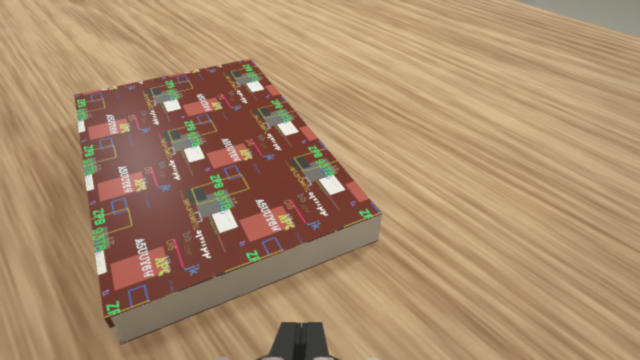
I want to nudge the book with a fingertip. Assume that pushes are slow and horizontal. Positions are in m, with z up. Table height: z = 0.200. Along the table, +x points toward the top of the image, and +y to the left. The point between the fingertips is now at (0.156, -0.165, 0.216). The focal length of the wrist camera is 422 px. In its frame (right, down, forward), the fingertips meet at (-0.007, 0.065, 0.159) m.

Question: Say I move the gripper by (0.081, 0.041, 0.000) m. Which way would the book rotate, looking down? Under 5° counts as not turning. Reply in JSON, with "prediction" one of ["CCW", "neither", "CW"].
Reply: {"prediction": "neither"}
